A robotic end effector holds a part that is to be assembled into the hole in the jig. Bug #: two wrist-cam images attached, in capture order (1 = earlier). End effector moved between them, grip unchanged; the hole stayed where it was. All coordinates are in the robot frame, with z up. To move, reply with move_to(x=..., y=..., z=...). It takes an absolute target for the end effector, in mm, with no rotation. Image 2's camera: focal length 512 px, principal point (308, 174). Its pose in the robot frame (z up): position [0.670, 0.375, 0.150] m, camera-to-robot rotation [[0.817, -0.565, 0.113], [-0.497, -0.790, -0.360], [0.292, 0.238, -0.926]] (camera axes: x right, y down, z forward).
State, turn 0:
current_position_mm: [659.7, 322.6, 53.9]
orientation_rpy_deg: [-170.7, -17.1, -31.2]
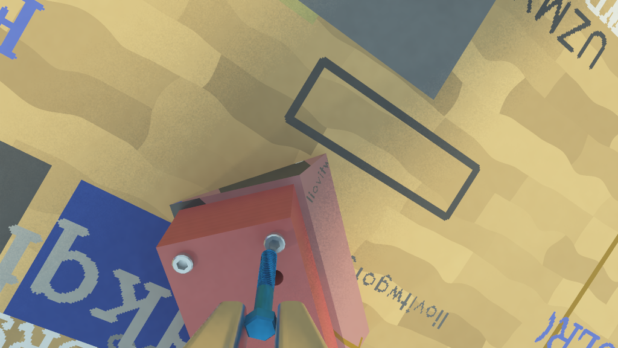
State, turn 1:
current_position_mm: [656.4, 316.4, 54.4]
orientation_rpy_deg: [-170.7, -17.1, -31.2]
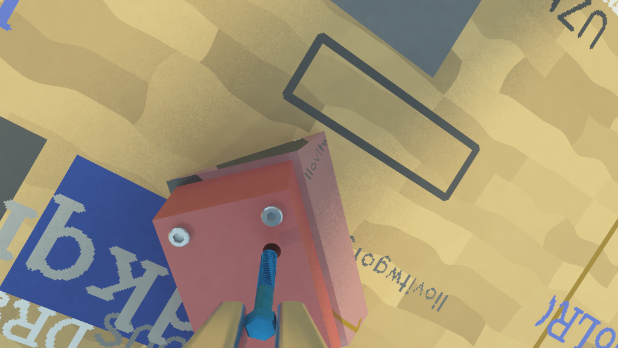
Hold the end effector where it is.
move_to(x=656.4, y=316.4, z=54.4)
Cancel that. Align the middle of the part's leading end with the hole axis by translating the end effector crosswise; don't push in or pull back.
move_to(x=656.1, y=315.4, z=54.4)
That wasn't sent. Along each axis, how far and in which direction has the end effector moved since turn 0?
[-3.3, -6.2, 0.5]
